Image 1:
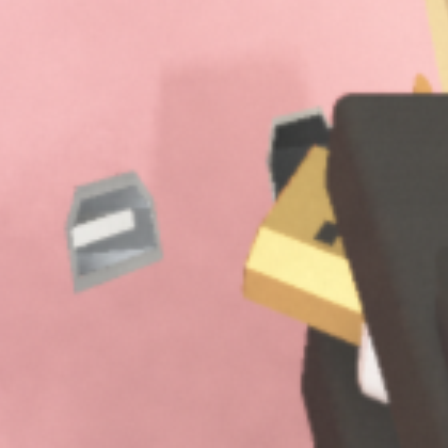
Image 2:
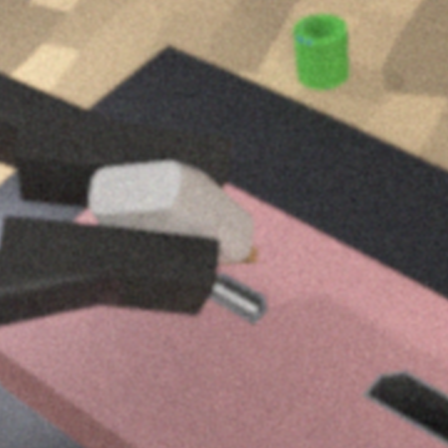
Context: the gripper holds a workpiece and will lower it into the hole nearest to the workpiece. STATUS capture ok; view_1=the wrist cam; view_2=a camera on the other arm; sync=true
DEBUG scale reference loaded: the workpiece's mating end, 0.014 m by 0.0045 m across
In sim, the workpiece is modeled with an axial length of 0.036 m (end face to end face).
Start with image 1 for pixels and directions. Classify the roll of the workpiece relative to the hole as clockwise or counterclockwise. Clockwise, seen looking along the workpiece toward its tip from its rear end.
Counterclockwise
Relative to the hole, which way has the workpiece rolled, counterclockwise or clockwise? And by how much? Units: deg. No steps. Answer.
Counterclockwise, 29°
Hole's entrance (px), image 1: (113, 226)
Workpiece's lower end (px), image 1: (283, 209)
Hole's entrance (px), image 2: (233, 295)
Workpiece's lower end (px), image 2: (224, 253)
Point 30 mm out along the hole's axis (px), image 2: (210, 190)
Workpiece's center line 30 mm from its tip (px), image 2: (150, 200)
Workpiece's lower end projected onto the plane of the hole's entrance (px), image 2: (233, 295)
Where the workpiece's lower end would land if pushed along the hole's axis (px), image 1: (113, 226)
